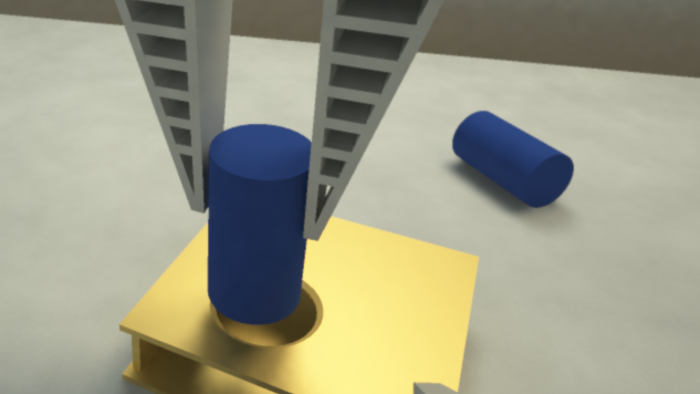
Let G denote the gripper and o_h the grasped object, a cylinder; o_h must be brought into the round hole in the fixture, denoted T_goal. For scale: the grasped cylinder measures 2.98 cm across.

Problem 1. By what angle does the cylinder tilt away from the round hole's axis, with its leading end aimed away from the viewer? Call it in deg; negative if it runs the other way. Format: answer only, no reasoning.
+3.2
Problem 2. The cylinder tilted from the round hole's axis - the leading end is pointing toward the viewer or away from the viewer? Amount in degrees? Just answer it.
3.2 degrees away
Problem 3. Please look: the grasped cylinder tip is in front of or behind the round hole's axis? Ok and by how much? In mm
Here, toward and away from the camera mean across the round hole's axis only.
4.0 mm in front
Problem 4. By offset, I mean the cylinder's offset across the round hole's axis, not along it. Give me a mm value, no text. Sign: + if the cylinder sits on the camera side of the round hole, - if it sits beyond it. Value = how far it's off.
4.0
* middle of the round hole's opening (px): x=266, y=304
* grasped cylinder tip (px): x=253, y=288
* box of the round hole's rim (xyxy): [215, 271, 317, 343]
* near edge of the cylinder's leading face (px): x=250, y=324
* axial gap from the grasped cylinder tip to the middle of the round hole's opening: 9.6 mm
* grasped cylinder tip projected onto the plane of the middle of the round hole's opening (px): x=252, y=311
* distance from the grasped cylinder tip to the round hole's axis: 5.9 mm
